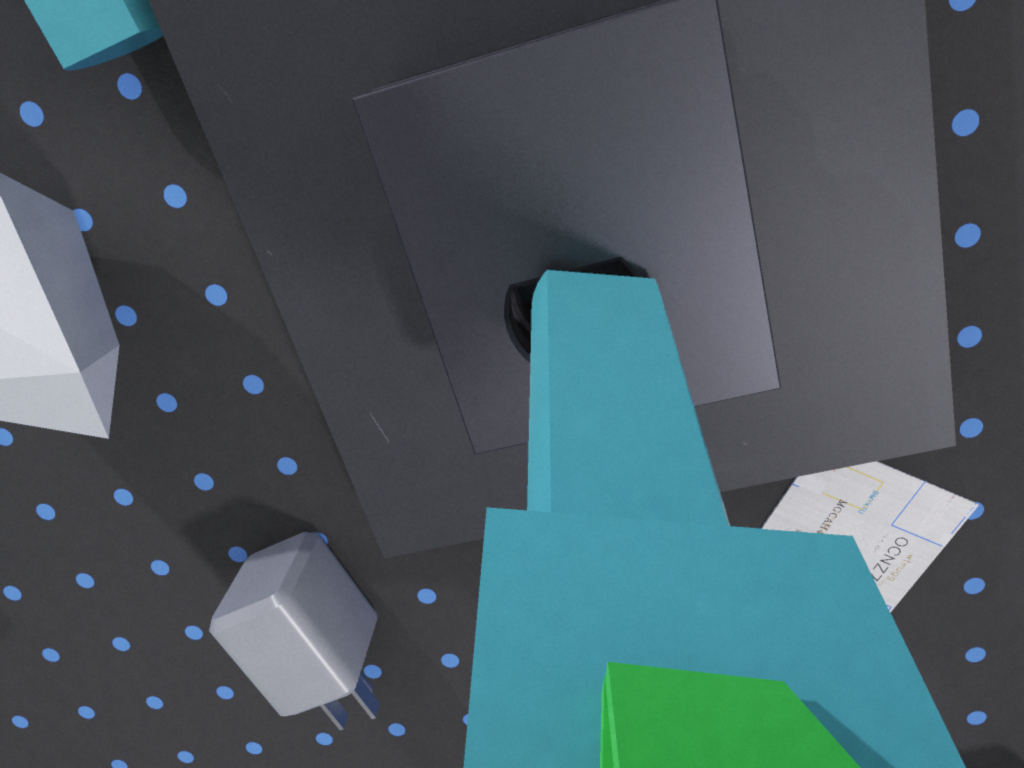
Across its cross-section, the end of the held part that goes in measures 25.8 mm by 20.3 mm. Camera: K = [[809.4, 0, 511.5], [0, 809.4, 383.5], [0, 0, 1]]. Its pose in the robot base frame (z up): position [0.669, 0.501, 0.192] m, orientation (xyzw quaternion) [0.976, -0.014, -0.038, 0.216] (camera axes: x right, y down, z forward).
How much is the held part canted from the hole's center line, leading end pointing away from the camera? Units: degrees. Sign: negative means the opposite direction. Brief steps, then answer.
If it were straight, the held part would be seen about 20° from end-on
It's seen about 26° from end-on
Its back end leans 26 - 20 = 6° further from the camera, so its leading end points nearer to the camera
So: -6
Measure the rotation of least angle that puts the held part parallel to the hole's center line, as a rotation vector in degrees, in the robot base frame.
[-6, -2, 0]
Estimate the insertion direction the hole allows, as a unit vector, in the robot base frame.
[0.00, 0.00, -1.00]
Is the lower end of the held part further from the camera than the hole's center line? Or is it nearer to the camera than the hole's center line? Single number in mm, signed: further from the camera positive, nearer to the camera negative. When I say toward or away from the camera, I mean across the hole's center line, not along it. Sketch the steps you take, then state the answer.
Leading end at x=596, y=308, hole at x=575, y=312
Gap along the axis ≈ 2.6 mm
Pushed straight in, it lands at x=595, y=304
Its miss has a component of 7.7 px nearer to the camera
Scale that way ≈ 4.65 px/mm
Offset = 7.7 / 4.65 = 1.7 mm
So: -1.7
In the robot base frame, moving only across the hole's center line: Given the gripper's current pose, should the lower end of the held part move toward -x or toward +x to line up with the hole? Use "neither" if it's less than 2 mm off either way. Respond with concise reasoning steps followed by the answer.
Move to the right ≈ -4.1 mm, along [1.00, 0.04, 0.00]
Move further from the camera ≈ 1.7 mm, along [0.04, -1.00, 0.00]
x: -4.1 × 1.0 + 1.7 × 0.04 = -4.0 mm
So: -x
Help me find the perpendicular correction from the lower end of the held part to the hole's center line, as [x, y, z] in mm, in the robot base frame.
[-4.1, -1.8, 0.0]
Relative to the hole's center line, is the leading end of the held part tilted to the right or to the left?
left
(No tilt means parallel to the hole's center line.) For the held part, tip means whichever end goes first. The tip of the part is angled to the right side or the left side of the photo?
It is angled to the left side.
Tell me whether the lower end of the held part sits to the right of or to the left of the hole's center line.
right
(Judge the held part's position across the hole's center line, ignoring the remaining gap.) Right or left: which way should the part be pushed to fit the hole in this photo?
It should be pushed to the left.
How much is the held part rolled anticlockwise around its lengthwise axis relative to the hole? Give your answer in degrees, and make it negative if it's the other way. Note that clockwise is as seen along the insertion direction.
-20
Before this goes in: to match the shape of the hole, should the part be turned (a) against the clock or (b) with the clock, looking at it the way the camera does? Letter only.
a
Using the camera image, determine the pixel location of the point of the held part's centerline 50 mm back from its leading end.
x=616, y=456
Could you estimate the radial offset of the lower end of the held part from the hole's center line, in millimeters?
4.4 mm
